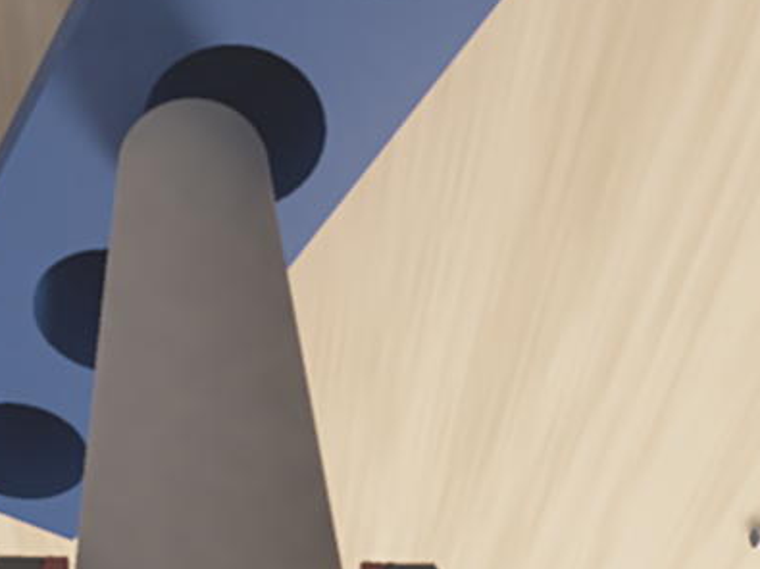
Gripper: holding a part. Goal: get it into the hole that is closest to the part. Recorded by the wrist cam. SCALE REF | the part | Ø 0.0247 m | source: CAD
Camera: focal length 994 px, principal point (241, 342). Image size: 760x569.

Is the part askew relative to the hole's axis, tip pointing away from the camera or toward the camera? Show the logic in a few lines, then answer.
If it were straight, the part would be seen about 30° from end-on
It's seen about 25° from end-on
Its rear end leans 30 - 25 = 5° toward the camera, so its tip points away from the camera
Final answer: Away
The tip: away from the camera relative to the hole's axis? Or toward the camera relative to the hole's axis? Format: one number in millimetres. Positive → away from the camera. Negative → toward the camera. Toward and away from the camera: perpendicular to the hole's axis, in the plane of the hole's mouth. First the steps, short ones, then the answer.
Tip at (193, 170), hole at (234, 132)
Gap along the axis ≈ 3.3 mm
Pushed straight in, it lands at (194, 160)
Its miss has a component of 32.4 px away from the camera
Scale that way ≈ 5.36 px/mm
Offset = 32.4 / 5.36 = 6.0 mm
Final answer: 6.0
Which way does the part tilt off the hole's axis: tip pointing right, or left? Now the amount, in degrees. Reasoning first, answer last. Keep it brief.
Tip at (193, 170)
50 mm back along its center line: (199, 341)
If it were straight, that would be at (167, 371)
The difference has a component of 29.1 px right
At about 7.99 px/mm, that's 29.1 / 7.99 = 3.6 mm
Its rear end leans asin(3.6 / 50) = 4° that way, so its tip points left
Final answer: 4° left
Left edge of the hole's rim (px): (142, 122)
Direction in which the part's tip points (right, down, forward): [-0.06, -0.57, 0.82]
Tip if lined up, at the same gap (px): (233, 142)
